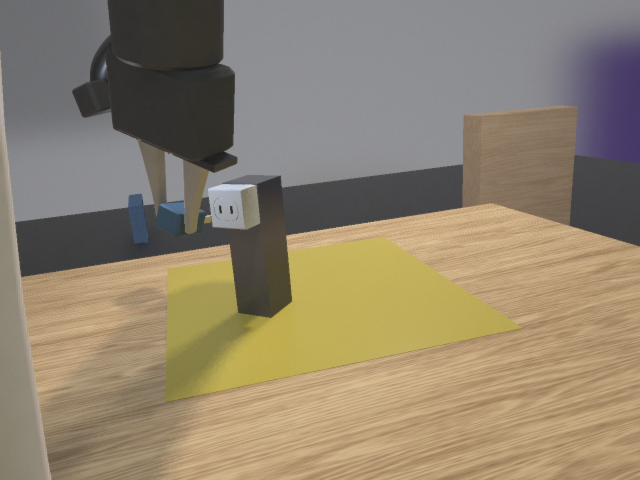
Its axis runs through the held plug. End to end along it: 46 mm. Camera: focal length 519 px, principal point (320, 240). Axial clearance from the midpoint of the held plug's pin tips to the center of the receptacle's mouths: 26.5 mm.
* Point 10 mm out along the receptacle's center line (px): (219, 212)
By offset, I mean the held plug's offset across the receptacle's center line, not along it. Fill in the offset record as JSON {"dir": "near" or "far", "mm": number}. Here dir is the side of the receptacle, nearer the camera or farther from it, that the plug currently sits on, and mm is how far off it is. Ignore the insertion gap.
{"dir": "far", "mm": 2.0}
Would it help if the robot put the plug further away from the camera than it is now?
No
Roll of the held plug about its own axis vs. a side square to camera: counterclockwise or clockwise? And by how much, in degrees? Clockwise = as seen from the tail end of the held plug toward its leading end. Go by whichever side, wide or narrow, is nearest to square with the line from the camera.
Clockwise, 25 deg
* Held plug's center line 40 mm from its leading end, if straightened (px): (175, 228)
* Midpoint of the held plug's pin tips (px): (206, 216)
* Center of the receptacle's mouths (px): (225, 209)
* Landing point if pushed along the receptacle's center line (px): (223, 209)
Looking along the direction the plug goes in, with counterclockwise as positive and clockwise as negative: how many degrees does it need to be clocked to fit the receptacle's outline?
18°
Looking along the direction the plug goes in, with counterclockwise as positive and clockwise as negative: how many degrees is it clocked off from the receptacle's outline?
-18°
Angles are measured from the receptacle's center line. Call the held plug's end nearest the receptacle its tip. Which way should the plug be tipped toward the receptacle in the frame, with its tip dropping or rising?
rising
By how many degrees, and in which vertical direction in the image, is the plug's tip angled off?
10° down
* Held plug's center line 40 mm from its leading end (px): (172, 219)
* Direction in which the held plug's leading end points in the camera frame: [0.50, -0.11, 0.86]
